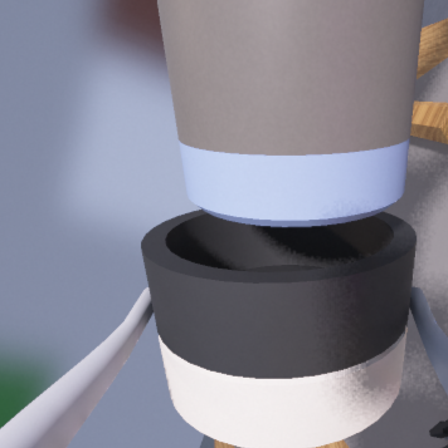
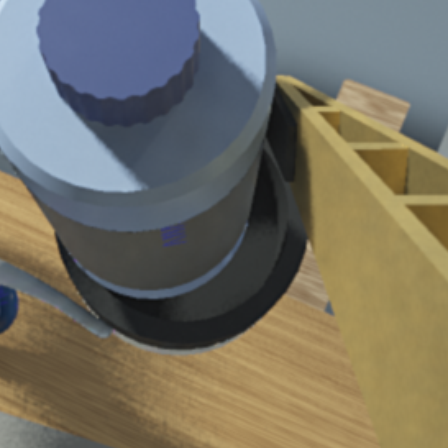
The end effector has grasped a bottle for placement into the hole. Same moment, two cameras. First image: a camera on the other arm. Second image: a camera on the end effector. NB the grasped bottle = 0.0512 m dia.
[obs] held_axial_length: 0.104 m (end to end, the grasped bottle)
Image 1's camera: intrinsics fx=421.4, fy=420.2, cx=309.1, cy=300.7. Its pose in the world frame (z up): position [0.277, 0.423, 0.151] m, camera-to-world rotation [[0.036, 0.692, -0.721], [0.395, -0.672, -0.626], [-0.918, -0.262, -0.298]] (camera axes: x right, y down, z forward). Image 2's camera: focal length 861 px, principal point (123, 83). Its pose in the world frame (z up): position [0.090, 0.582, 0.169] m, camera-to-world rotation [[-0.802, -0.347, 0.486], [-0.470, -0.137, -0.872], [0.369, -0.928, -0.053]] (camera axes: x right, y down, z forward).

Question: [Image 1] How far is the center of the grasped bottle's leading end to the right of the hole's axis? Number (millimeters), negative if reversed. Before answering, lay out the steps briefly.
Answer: Leading end at (296, 193), hole at (281, 229)
Gap along the axis ≈ 11.0 mm
Pushed straight in, it lands at (297, 237)
Its miss has a component of 16.2 px to the right
Scale that way ≈ 3.82 px/mm
Offset = 16.2 / 3.82 = 4.2 mm
=> 4.2
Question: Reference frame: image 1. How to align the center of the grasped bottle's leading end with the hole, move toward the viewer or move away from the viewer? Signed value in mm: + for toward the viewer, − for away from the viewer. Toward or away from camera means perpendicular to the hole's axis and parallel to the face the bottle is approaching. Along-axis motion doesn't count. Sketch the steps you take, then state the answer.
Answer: Image 1: leading end at (296, 193), hole at (281, 229)
Image 2: leading end at (152, 201), hole at (180, 210)
Let g be the gap along the axis, d the offset away from image 1's camera, and s the offset to the right in image 1
s ≈ 4.2 mm
In image 1 it looks 8.6 mm out along the axis: 0.96 g + 0.29 d - 0.01 s = 8.6
In image 2 it looks -7.8 mm across the axis (right is positive): 0.93 d - 0.37 s = -7.8
Solving: g = 11.0 mm, d = -6.7 mm
=> -6.7
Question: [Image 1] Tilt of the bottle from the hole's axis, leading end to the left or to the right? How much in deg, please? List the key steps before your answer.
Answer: Leading end at (296, 193)
30 mm back along its center line: (293, 50)
If it were straight, that would be at (293, 51)
The difference has a component of 0.3 px to the left
At about 4.76 px/mm, that's 0.3 / 4.76 = 0.1 mm
Its back end leans asin(0.1 / 30) = 0° that way
=> 0 deg
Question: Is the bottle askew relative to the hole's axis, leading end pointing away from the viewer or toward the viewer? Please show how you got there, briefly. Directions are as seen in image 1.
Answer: If it were straight, the bottle would be seen about 78° from end-on
It's seen about 75° from end-on
Its back end leans 78 - 75 = 3° toward the viewer, so its leading end points away from the viewer
=> Away
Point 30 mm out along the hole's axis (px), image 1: (276, 107)
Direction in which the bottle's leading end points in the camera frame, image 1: [0.01, 0.87, 0.50]
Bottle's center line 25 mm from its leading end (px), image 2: (146, 174)
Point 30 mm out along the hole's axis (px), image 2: (184, 182)
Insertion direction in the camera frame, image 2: [0.03, 0.36, 0.93]
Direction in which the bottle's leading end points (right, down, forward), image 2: [0.08, 0.39, 0.92]
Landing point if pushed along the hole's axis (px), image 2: (152, 211)
